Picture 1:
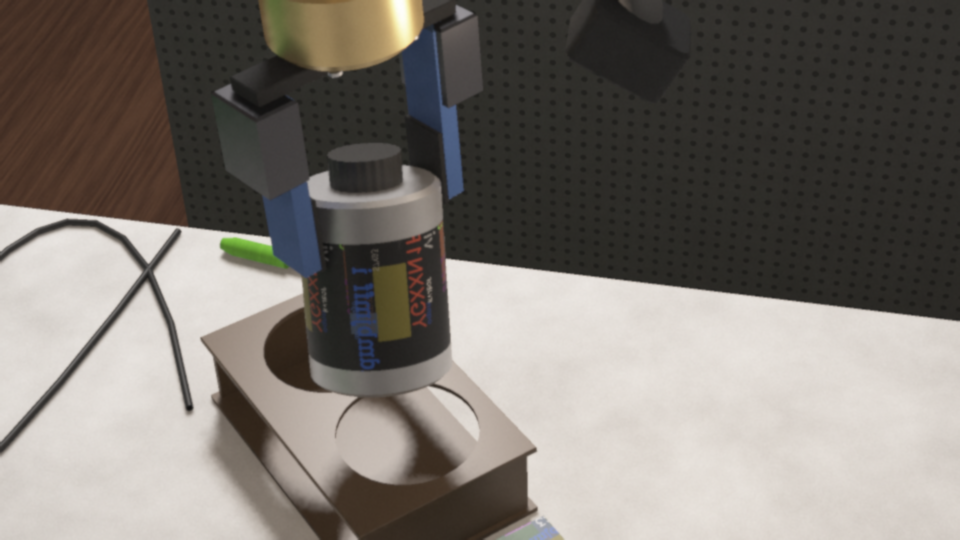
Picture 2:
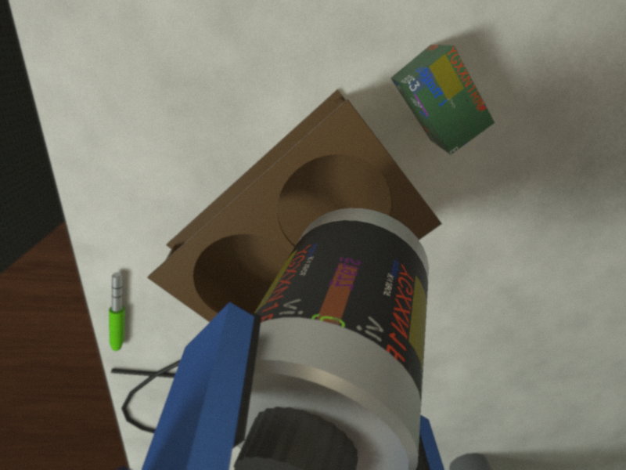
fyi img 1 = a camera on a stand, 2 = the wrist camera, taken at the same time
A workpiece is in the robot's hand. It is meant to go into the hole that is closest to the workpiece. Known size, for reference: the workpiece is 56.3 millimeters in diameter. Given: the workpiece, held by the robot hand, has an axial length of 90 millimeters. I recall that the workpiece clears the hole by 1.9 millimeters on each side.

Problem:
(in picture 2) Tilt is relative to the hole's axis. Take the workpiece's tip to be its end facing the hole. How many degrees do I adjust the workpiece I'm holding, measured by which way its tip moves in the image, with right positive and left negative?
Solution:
-21°

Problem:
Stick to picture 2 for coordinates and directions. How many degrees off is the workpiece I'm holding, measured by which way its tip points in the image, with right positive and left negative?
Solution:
21°

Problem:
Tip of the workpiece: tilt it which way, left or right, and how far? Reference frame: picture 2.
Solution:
21° to the left

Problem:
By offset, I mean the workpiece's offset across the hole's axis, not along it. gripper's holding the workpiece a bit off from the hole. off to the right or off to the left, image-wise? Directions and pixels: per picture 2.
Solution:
to the right

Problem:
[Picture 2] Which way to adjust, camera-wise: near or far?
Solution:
Near.
